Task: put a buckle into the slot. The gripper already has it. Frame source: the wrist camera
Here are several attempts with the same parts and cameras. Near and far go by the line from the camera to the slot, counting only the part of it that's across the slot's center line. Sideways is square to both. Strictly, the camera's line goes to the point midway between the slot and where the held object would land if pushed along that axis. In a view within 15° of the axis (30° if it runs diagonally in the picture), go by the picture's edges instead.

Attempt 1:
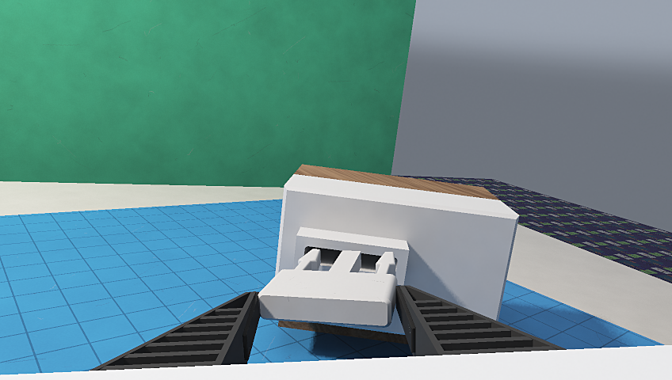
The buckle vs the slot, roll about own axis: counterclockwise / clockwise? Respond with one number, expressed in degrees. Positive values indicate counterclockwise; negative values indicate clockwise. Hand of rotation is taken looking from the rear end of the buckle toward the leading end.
9
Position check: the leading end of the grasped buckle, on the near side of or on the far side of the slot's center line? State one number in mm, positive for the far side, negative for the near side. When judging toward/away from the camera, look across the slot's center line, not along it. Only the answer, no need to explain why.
-2
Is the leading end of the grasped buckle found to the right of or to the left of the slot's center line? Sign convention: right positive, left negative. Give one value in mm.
1
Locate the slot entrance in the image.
(350, 260)
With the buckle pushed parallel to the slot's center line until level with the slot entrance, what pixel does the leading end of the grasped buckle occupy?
(352, 254)

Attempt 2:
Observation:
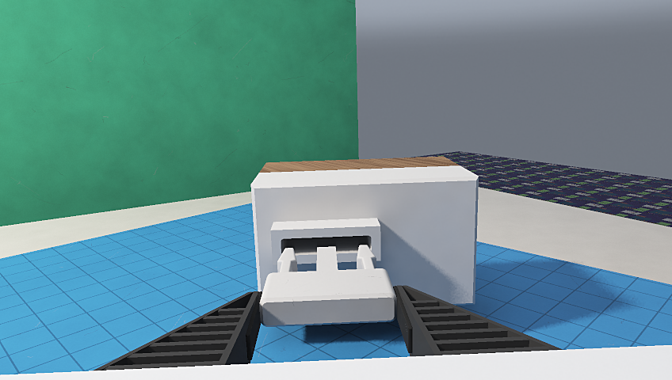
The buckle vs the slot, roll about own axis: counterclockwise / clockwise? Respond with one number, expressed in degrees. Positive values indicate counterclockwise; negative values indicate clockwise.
0
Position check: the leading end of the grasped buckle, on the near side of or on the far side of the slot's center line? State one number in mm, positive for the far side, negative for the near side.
0
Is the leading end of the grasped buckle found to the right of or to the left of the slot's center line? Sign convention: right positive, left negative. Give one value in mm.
0
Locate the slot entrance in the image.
(326, 245)
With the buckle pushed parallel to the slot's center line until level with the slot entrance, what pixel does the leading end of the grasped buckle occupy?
(326, 245)

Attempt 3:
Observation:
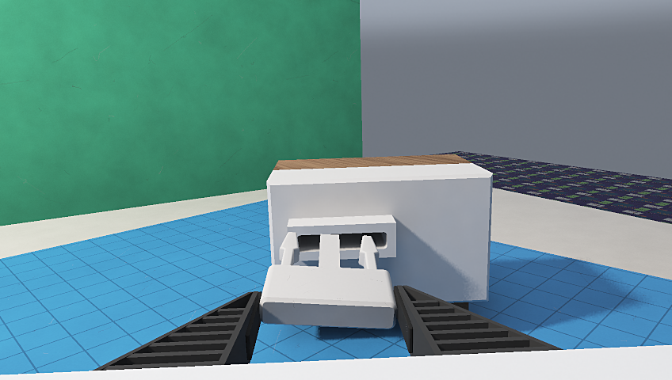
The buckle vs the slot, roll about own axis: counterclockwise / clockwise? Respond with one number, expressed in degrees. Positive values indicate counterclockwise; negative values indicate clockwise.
-5
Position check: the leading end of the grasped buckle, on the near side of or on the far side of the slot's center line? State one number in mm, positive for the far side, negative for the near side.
-5
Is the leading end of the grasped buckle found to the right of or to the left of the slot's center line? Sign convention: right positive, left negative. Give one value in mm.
-5
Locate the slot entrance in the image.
(342, 242)
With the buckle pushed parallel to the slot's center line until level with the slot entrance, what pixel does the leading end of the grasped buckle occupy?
(328, 232)

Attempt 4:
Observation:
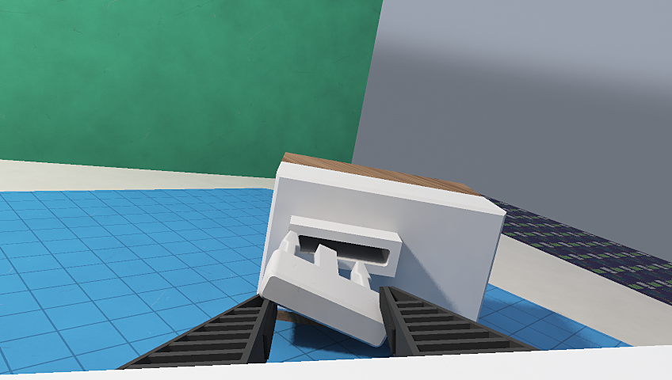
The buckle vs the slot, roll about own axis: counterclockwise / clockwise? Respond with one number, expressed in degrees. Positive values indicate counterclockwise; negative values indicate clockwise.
-15
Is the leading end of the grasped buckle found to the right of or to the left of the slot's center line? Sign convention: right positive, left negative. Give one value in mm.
-7
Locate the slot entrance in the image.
(343, 250)
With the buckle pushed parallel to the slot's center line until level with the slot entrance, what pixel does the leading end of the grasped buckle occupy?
(324, 252)

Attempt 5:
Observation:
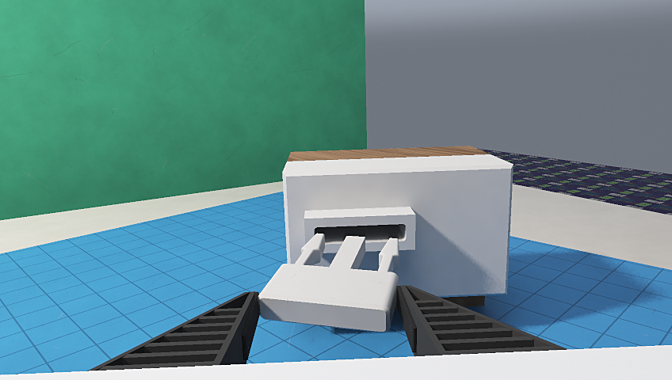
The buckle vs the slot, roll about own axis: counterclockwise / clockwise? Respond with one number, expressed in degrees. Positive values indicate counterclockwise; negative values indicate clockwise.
0
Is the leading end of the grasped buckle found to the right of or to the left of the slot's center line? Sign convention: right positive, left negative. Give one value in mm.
-2
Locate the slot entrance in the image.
(360, 234)
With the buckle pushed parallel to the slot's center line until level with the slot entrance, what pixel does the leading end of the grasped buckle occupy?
(354, 235)

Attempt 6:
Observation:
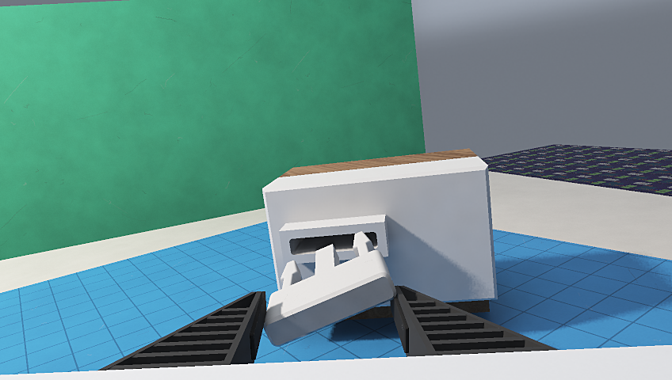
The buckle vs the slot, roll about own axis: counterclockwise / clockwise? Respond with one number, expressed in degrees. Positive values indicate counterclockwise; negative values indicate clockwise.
16
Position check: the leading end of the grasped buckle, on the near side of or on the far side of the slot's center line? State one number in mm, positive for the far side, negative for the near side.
0
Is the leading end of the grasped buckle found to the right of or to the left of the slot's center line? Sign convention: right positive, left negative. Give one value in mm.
0
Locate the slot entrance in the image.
(332, 243)
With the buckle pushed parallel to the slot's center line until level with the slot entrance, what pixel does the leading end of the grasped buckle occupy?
(332, 242)

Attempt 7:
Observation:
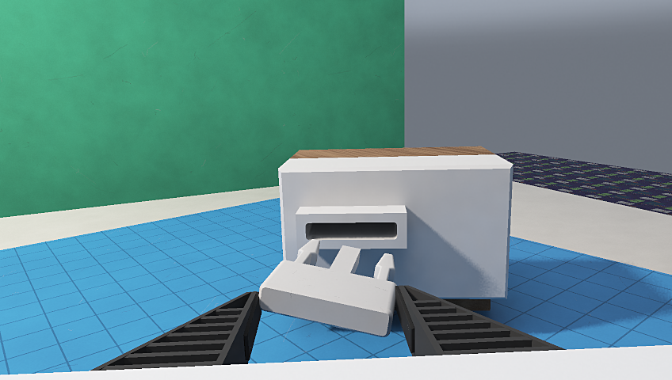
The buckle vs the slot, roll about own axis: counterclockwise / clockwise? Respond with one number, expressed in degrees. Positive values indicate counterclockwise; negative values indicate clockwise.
-10
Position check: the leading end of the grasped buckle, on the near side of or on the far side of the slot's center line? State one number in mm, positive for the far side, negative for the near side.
6
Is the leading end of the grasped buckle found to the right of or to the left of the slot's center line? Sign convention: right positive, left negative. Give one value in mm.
1
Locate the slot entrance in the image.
(351, 231)
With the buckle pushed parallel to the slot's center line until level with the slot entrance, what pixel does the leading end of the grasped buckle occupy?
(351, 246)

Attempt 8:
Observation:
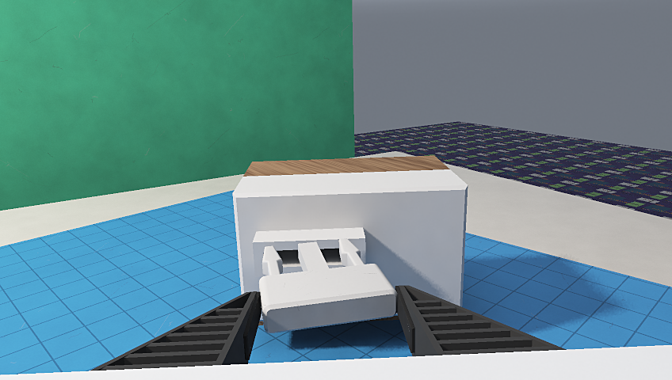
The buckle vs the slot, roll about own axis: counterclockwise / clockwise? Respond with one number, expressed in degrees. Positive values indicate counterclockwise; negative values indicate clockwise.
0
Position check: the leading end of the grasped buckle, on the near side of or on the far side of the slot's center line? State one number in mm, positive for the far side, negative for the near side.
-6
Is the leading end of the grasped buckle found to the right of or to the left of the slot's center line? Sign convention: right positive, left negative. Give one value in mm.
-1
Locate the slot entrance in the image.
(309, 257)
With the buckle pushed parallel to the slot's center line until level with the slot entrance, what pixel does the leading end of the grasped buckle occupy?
(307, 244)
